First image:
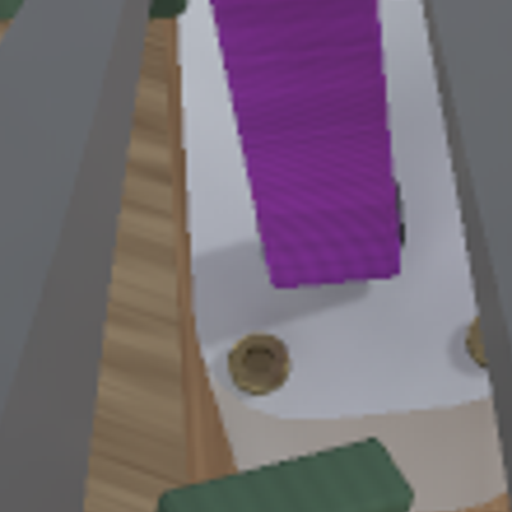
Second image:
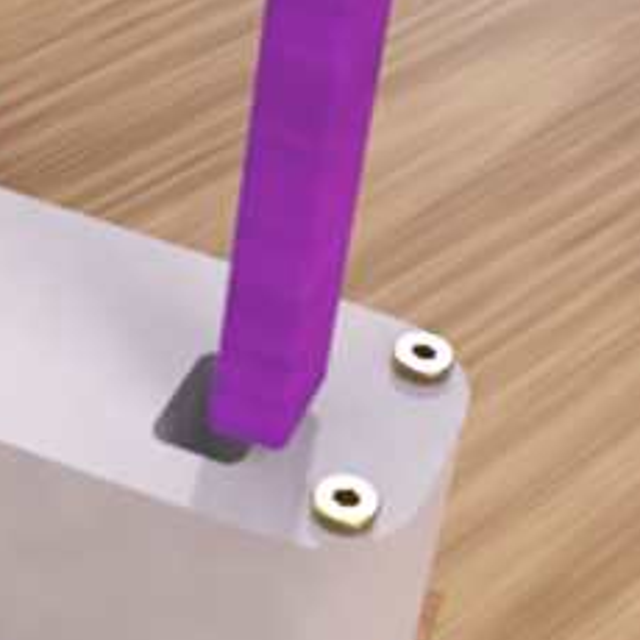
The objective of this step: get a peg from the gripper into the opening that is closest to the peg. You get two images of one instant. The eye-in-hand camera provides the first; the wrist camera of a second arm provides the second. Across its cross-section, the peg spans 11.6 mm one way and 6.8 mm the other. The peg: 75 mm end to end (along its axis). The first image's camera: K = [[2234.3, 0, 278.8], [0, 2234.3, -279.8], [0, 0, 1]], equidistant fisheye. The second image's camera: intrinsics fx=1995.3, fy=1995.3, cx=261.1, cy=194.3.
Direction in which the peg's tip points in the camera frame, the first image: [0.08, 0.61, 0.79]
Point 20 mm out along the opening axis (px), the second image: (247,215)
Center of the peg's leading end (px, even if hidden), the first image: (333,251)

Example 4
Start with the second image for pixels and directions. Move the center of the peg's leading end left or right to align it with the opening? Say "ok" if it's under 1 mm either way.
Left
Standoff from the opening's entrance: 1.8 mm
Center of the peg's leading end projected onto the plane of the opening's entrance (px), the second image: (265,420)
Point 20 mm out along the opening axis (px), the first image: (314,119)
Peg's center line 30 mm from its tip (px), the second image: (314,103)
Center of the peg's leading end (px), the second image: (267,404)
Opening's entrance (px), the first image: (329,219)
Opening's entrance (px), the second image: (221,406)
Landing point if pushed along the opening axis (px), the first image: (334,259)
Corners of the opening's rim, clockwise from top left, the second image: (205,347), (294,377), (238,469), (144,436)

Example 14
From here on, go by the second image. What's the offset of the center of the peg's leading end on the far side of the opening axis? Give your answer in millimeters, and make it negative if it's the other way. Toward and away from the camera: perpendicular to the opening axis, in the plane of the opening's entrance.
-1.0
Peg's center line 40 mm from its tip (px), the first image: (301,32)

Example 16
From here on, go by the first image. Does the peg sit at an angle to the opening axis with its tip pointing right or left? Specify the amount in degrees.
0°
